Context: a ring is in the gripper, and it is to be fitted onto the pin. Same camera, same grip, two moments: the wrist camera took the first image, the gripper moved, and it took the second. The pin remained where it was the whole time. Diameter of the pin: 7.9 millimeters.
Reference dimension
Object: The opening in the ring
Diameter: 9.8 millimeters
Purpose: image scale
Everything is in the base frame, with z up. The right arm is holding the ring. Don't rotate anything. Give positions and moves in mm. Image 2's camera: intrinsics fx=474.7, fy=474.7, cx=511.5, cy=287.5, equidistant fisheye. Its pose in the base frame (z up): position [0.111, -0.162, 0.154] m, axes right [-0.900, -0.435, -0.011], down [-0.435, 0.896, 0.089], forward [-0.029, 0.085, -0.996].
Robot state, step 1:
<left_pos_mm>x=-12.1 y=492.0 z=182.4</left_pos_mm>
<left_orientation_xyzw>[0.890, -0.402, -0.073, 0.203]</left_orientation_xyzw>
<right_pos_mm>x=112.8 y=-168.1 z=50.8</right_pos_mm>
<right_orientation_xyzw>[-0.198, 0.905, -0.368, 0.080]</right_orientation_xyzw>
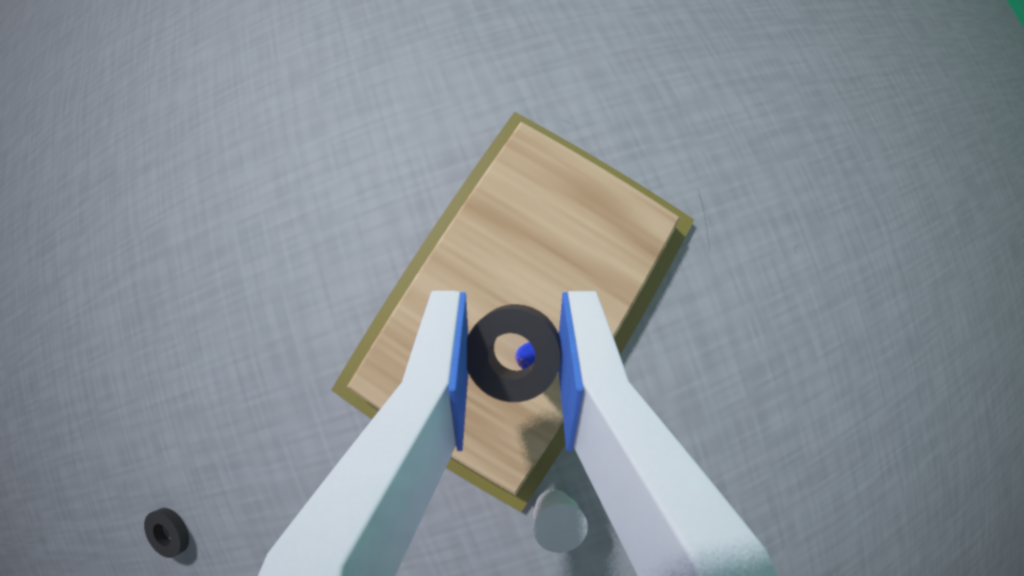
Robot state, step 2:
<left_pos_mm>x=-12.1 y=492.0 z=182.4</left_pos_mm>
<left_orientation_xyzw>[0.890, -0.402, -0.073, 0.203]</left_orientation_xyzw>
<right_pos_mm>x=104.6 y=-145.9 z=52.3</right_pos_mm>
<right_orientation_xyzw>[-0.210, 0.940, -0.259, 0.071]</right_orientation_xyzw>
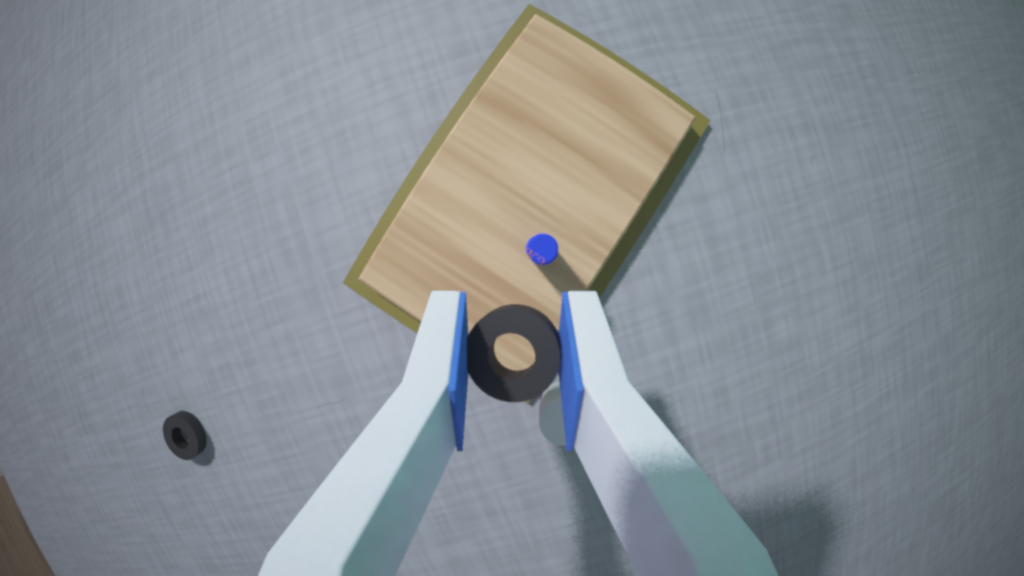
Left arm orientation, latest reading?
[0.890, -0.402, -0.073, 0.203]
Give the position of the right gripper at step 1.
x=112.8 y=-168.1 z=50.8
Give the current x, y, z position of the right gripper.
x=104.6 y=-145.9 z=52.3
